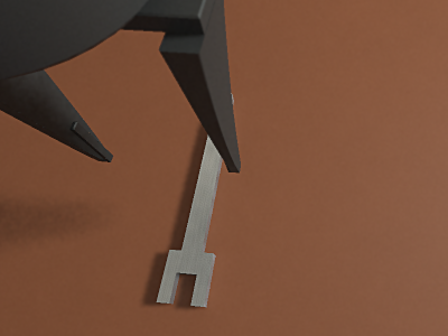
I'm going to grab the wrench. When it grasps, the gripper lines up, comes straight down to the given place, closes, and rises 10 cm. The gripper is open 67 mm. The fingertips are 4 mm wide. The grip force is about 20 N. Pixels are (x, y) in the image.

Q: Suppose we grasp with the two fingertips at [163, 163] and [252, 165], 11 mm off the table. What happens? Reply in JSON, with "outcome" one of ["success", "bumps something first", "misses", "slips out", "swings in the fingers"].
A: {"outcome": "misses"}
